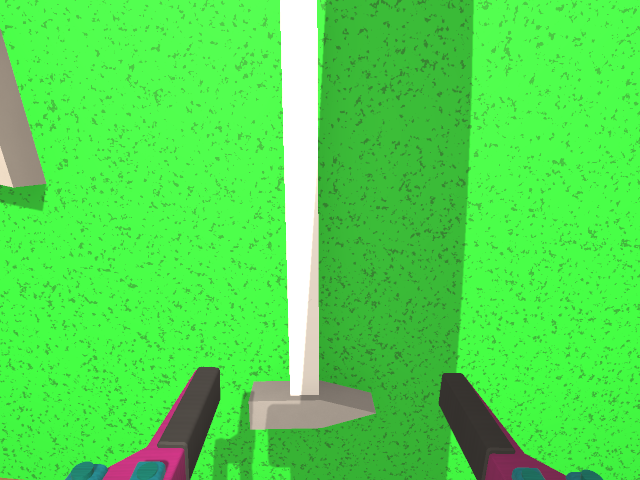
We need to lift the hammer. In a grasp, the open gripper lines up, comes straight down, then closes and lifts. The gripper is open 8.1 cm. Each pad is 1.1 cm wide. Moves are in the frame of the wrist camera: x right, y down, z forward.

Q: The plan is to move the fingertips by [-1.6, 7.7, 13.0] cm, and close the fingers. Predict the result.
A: A finger catches its edge, and pushes it aside.
